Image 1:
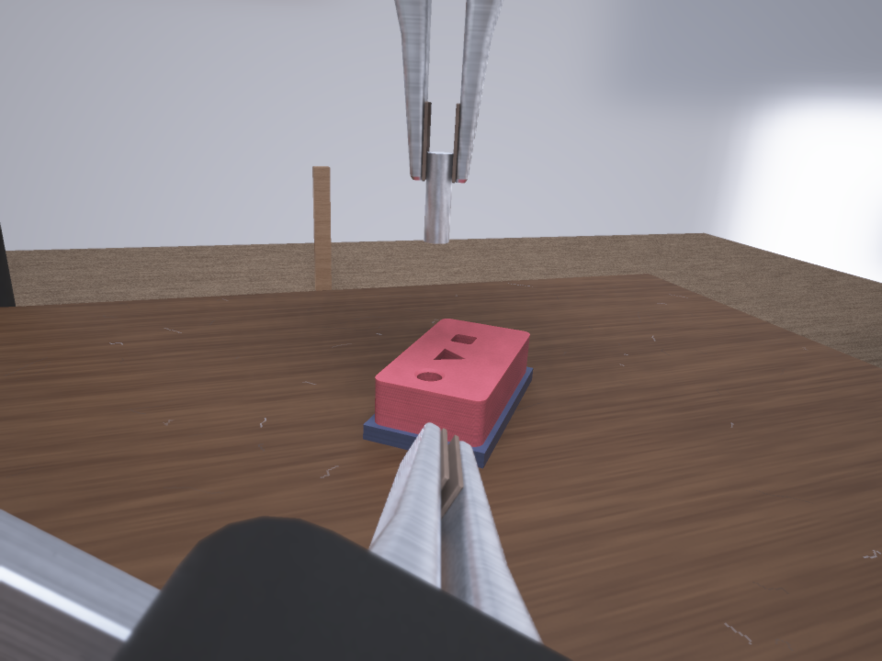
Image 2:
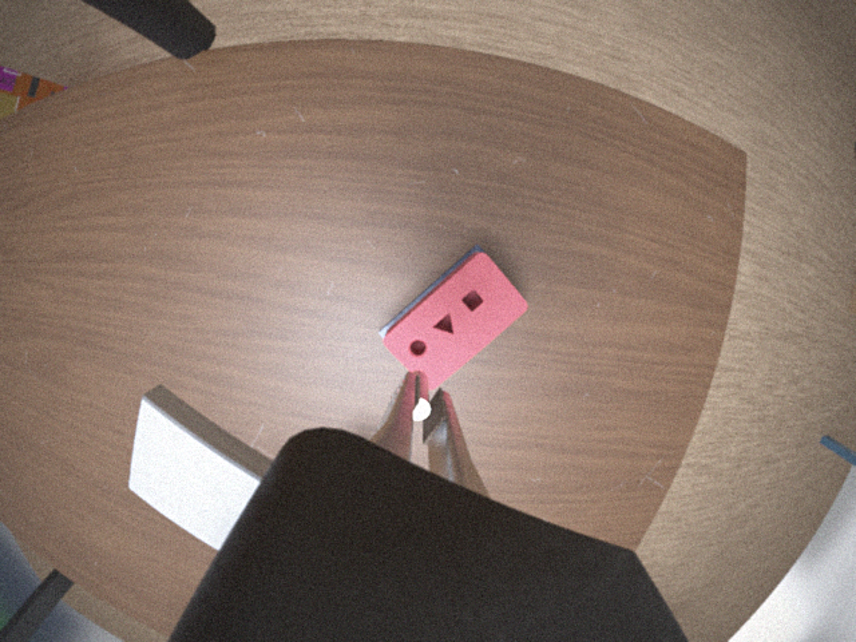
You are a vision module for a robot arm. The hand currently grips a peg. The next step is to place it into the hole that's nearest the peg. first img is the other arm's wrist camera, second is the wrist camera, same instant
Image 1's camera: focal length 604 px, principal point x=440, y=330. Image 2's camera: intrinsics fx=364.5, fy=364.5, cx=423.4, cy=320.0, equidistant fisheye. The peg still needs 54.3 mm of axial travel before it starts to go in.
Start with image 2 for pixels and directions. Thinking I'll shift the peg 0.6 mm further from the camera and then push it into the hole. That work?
Yes. It's already straight, so go ahead.
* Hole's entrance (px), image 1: x=429, y=374
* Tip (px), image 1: x=436, y=241
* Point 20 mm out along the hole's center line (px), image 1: x=432, y=328
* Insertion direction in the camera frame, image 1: [-0.05, 0.94, 0.35]
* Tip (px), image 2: x=418, y=379
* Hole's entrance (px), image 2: x=418, y=348
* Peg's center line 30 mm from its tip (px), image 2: x=417, y=407
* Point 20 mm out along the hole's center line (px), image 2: x=417, y=358
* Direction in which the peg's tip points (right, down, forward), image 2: [-0.01, -0.21, 0.98]
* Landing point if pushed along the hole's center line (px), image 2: x=418, y=347
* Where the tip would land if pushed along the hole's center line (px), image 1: x=429, y=374
